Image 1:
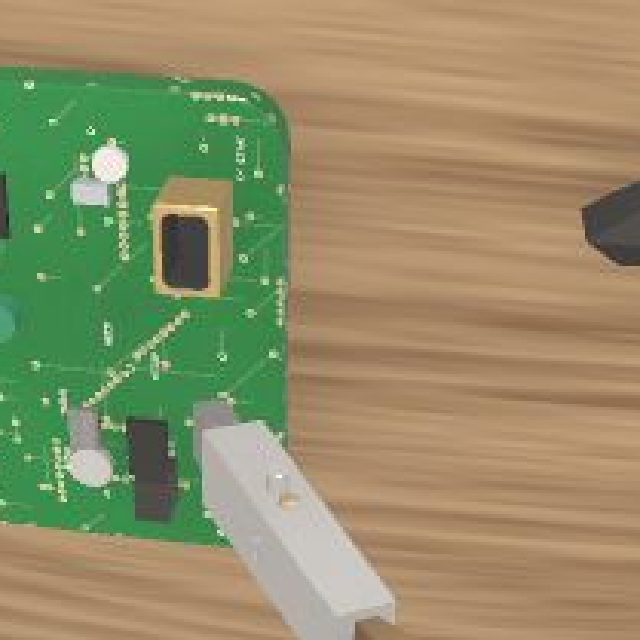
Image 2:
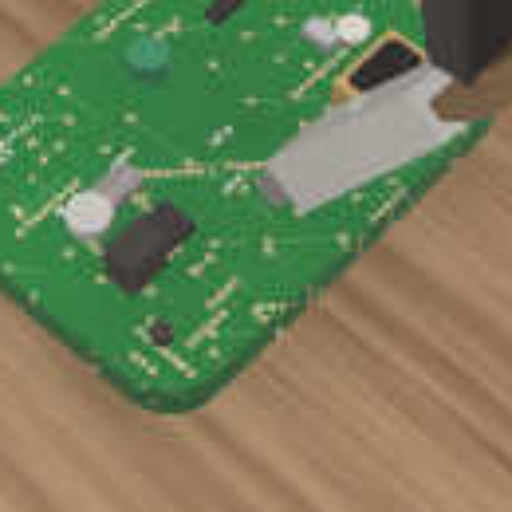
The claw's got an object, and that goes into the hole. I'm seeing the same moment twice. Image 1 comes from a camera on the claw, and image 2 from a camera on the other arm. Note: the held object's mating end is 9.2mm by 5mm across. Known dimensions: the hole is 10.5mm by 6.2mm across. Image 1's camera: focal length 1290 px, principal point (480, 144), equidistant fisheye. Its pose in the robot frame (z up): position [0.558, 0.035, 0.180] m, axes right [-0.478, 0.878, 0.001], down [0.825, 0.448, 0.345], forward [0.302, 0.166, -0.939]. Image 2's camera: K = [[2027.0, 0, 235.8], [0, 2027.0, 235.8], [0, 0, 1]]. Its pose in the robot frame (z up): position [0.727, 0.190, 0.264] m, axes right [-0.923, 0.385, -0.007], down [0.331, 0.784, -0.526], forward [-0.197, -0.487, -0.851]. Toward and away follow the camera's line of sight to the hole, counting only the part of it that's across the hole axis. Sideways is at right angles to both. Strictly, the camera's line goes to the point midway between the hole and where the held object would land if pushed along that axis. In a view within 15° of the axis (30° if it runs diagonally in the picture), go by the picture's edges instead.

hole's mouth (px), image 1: (185, 253)
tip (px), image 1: (208, 427)
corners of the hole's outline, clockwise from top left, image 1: (162, 215), (207, 219), (208, 289), (164, 286)
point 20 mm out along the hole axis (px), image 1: (152, 322)
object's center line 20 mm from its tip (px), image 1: (262, 504)
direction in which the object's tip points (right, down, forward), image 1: [-0.51, -0.32, 0.80]
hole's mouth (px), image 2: (385, 70)
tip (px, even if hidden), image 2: (285, 176)
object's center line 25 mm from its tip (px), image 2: (363, 138)
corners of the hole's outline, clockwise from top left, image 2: (345, 80), (392, 37), (425, 60), (378, 103)
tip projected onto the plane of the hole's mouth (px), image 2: (285, 189)
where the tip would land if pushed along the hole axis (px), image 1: (212, 414)
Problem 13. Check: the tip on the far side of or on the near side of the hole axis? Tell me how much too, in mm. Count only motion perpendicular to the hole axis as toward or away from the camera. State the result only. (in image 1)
22.6 mm to the far side
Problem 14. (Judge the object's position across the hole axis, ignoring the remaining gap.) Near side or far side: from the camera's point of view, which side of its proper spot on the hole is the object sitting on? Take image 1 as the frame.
Far side
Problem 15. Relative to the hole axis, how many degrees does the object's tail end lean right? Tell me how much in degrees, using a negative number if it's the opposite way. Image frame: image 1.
+28
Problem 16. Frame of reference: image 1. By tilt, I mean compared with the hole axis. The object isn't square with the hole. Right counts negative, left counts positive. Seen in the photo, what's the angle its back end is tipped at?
-28°
